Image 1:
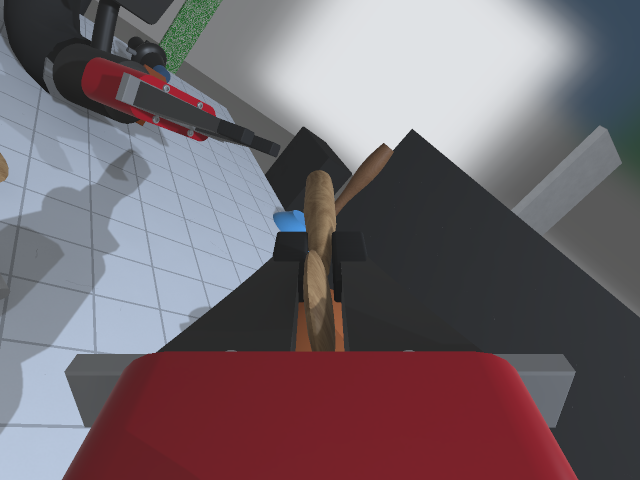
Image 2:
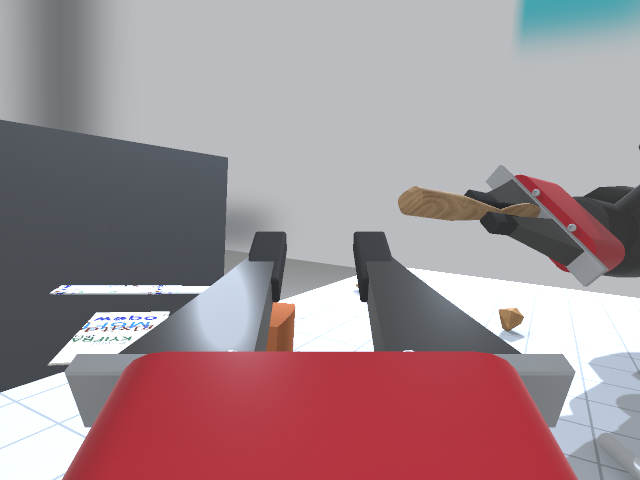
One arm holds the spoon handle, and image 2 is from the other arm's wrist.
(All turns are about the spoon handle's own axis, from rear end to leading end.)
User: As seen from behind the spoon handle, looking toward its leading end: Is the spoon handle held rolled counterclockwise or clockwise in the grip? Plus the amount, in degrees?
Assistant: Counterclockwise, 13°

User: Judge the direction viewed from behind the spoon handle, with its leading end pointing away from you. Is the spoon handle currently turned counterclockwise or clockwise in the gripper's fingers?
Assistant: Counterclockwise

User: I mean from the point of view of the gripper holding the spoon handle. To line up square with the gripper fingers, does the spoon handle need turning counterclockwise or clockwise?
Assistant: Clockwise
